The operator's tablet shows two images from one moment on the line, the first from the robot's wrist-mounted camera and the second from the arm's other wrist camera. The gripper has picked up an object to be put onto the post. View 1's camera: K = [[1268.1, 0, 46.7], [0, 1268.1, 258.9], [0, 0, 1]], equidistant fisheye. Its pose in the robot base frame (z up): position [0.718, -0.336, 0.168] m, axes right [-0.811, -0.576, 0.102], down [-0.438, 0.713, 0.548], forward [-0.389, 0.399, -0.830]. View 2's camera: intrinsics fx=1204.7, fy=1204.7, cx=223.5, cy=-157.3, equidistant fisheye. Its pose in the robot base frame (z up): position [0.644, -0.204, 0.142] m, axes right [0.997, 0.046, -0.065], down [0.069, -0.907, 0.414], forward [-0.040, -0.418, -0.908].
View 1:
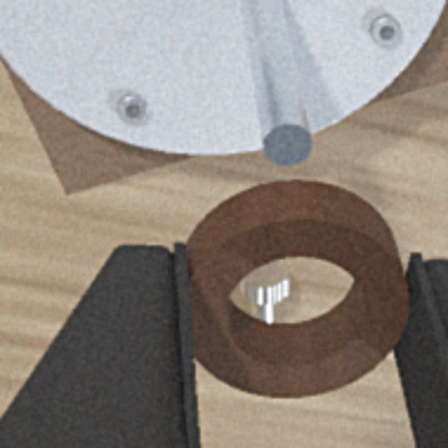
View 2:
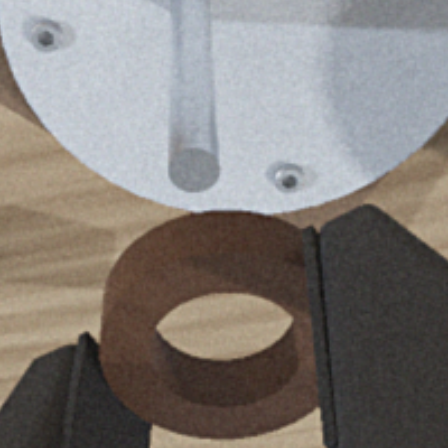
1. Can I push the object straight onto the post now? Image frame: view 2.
Yes. It's lined up and straight, so slide it straight on.
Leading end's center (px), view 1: (289, 271)
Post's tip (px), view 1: (287, 145)
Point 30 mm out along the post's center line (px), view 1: (313, 290)
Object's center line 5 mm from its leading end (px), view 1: (293, 299)
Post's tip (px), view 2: (194, 170)
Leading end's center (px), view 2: (223, 305)
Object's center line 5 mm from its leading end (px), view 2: (225, 336)
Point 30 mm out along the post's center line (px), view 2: (198, 324)
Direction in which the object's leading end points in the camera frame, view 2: [-0.04, -0.28, 0.96]
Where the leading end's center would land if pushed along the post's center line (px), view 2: (215, 165)
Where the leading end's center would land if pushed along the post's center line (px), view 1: (268, 138)
